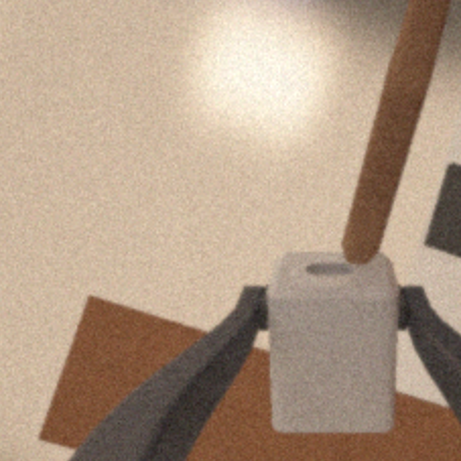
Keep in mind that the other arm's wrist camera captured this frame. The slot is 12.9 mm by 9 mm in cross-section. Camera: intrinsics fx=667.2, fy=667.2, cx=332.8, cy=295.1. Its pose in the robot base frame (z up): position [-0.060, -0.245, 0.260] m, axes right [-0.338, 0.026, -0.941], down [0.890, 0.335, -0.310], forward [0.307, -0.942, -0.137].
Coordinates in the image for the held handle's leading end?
(356, 260)
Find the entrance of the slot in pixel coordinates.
(330, 268)
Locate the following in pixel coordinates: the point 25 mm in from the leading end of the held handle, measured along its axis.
(381, 172)
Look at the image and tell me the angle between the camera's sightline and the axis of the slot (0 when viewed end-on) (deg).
69.4
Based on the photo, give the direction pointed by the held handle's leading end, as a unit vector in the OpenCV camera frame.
[-0.22, 0.80, 0.55]
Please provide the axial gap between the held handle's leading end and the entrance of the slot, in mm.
2
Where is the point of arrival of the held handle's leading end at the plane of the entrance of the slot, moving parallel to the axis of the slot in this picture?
(356, 268)
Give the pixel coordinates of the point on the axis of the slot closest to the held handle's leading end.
(330, 261)
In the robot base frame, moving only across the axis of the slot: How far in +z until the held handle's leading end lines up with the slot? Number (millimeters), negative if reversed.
6
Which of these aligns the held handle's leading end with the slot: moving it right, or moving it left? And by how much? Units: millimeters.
7 mm left
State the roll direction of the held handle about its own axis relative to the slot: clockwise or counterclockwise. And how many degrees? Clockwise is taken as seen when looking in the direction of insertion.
4.1° counterclockwise
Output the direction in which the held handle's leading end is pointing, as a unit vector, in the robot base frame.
[0.96, -0.26, -0.12]
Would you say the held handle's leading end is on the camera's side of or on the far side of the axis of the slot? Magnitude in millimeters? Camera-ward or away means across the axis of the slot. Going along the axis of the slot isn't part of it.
1 mm to the far side
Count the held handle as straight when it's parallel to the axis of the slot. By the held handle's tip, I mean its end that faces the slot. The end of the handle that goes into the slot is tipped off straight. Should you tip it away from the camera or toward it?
toward
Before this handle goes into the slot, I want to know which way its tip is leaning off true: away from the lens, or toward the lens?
Away from the lens
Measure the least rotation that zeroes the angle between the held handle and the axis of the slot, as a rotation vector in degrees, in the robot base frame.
[5, 12, 11]
